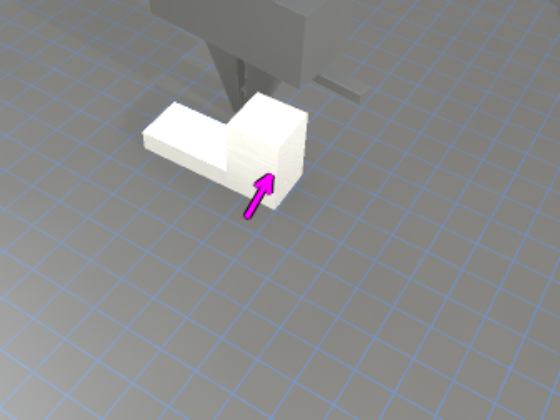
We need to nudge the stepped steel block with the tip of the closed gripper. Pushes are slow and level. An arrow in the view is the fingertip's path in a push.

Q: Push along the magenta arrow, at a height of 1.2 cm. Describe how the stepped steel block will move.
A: It slides, and turns counterclockwise by about 5° (seen from above).

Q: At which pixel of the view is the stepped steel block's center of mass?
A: (242, 148)

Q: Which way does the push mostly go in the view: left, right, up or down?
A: up

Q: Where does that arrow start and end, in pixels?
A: From (247, 216) to (269, 176)
